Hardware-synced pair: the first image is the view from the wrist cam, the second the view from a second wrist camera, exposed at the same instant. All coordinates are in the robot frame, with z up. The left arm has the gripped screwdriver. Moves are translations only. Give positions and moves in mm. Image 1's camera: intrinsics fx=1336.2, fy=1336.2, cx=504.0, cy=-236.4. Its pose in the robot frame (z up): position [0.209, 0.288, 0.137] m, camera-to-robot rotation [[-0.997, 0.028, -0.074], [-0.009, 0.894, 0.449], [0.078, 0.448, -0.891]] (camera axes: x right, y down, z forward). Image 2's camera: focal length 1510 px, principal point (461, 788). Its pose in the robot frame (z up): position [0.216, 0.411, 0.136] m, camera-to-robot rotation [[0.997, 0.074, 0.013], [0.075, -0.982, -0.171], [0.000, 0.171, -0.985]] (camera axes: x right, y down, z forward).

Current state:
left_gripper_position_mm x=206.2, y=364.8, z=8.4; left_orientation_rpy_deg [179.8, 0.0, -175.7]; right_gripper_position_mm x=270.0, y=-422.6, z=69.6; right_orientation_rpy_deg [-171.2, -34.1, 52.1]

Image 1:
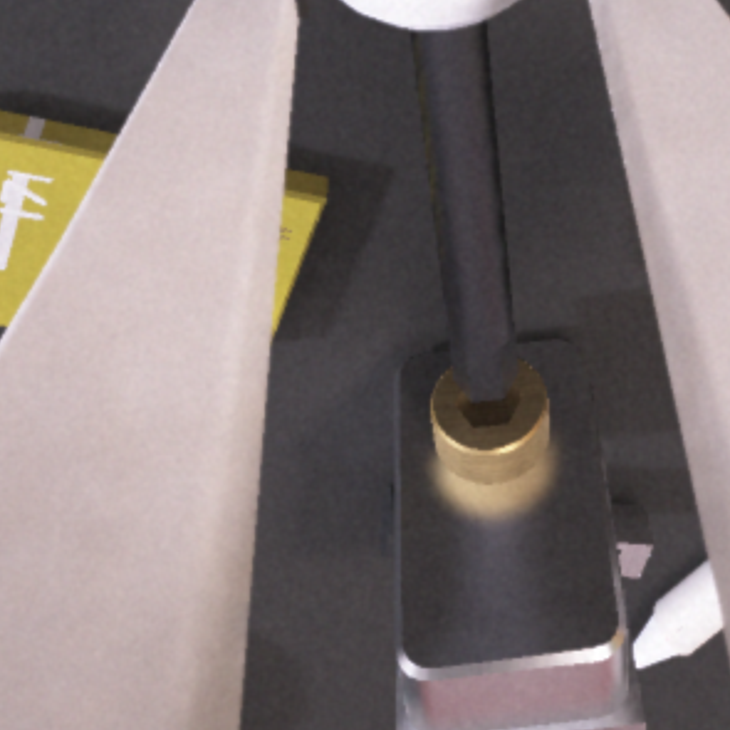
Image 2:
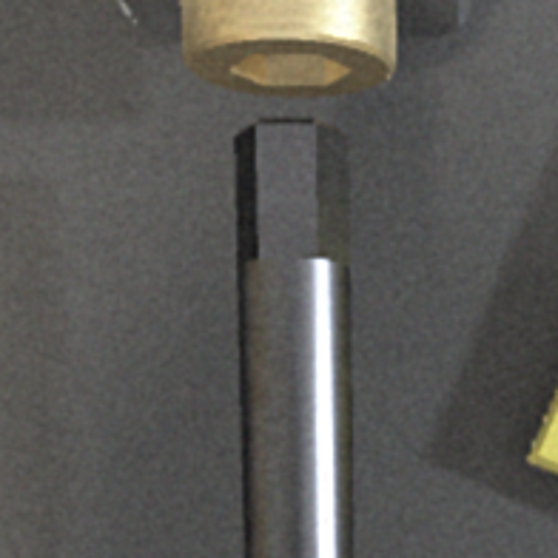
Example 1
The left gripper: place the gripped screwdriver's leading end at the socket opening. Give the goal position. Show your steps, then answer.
Now at x=206.2, y=364.8, z=8.4
Move by x=-0.3, y=4.2, z=0.0
x: 206.2 - 0.3 = 205.9
y: 364.8 + 4.2 = 369.0
z: 8.4 + 0.0 = 8.4
Answer: x=205.9, y=369.0, z=8.4
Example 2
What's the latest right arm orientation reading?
[-171.2, -34.1, 52.1]
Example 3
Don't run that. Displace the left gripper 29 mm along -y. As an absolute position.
x=206.2, y=335.8, z=8.4
